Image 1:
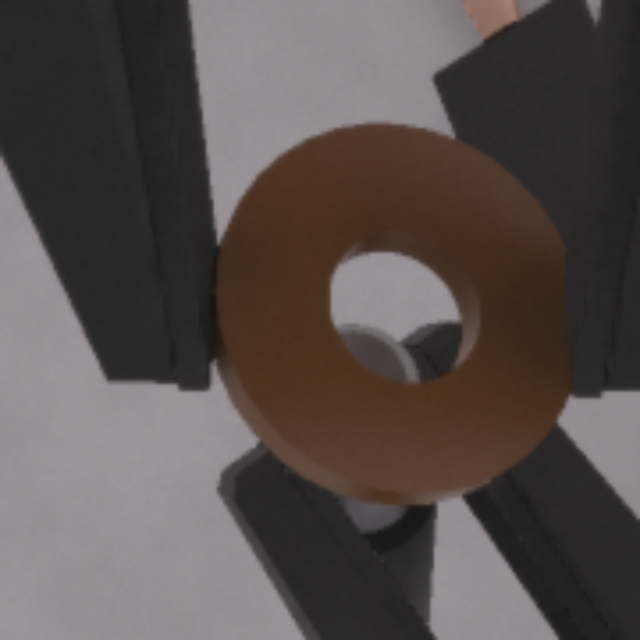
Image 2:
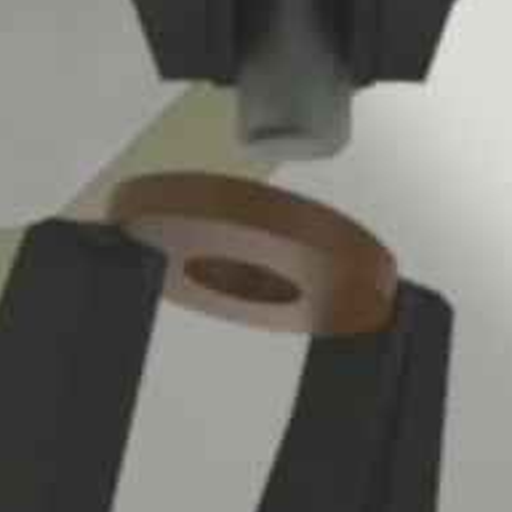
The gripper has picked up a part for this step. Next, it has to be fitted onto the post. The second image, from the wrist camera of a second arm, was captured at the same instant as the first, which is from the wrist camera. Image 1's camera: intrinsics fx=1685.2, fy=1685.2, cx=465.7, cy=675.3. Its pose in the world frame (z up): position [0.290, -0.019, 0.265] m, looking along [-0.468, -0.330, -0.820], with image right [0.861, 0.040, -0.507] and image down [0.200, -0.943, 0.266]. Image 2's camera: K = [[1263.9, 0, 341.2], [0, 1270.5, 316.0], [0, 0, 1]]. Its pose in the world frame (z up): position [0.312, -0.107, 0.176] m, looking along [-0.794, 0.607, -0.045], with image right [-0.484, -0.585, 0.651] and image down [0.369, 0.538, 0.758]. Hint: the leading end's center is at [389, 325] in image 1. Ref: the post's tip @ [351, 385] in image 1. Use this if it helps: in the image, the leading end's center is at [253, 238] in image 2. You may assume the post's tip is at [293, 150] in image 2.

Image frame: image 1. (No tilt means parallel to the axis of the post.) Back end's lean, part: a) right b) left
a
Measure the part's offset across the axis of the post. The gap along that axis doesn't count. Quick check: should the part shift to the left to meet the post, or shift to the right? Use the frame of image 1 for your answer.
It should shift to the left.
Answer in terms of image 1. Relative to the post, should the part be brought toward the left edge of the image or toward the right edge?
It should be brought toward the left edge.
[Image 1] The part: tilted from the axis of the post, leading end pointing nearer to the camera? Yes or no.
no
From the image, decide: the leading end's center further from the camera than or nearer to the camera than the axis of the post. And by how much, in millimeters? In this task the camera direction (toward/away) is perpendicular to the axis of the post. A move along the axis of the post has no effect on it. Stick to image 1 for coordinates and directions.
further, 1.8 mm
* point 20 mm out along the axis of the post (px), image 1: [340, 294]
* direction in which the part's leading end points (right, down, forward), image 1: [-0.32, 0.12, 0.94]
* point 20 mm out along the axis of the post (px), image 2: [293, 367]
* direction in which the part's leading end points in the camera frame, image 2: [0.21, -0.93, 0.31]
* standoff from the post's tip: 8.3 mm
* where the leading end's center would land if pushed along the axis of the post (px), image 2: [253, 149]
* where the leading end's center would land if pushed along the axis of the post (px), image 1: [391, 361]
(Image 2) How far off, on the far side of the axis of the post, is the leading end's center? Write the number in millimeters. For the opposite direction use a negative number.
-0.2
